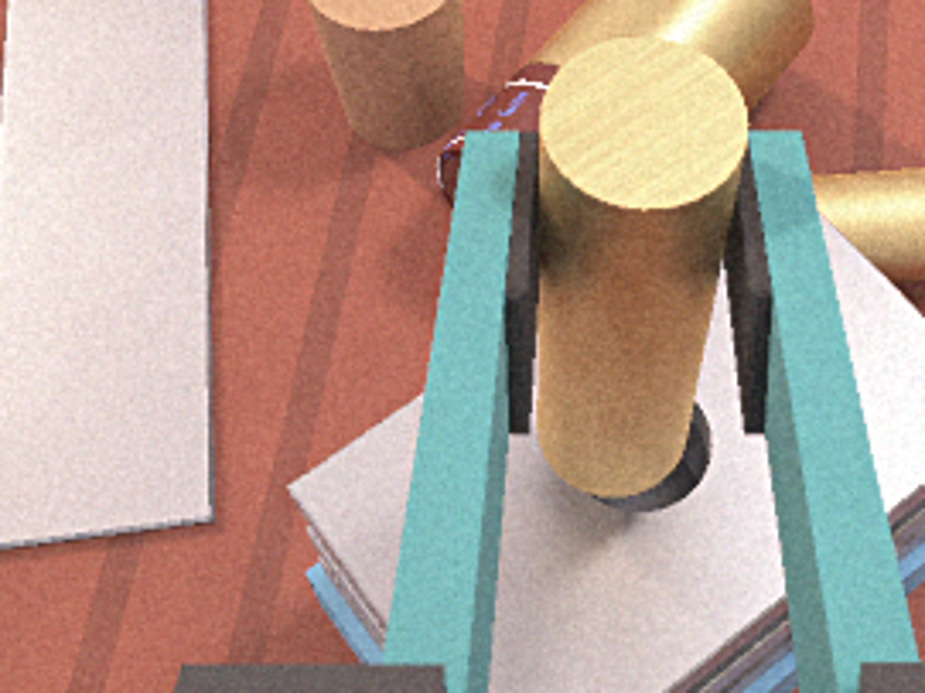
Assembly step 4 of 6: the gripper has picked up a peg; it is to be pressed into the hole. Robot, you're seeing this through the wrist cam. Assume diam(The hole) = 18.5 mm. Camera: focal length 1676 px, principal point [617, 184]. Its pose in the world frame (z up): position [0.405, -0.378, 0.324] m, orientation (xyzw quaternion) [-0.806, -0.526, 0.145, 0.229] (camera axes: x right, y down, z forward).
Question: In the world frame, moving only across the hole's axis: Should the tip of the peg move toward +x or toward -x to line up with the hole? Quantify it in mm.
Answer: 0.1 mm -x
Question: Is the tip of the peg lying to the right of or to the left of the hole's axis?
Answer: left
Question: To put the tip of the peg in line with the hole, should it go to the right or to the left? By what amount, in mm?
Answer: 3.4 mm right
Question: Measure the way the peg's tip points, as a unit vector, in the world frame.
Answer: [-0.01, -0.04, -1.00]
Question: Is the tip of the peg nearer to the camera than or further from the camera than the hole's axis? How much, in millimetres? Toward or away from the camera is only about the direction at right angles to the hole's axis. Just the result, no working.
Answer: 1.8 mm nearer
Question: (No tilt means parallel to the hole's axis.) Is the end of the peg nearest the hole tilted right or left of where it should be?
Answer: left
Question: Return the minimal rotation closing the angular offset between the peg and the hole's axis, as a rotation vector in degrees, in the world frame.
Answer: [2, 0, 0]
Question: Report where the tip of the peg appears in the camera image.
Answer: [612, 425]
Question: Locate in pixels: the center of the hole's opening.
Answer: [638, 442]
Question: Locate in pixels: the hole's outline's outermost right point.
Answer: [712, 444]
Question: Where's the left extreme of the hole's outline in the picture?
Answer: [565, 440]
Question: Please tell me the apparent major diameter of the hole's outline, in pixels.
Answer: 147
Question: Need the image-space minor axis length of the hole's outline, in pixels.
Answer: 136
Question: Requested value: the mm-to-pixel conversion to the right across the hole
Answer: 8.0
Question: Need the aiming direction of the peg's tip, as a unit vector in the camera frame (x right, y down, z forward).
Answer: [-0.05, 0.53, 0.85]
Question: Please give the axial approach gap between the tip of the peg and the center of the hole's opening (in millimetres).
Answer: 9.1
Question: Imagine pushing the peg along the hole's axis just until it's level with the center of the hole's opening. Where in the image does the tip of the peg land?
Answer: [611, 454]
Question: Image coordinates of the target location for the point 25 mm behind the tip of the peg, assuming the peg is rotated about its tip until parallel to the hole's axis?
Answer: [613, 333]
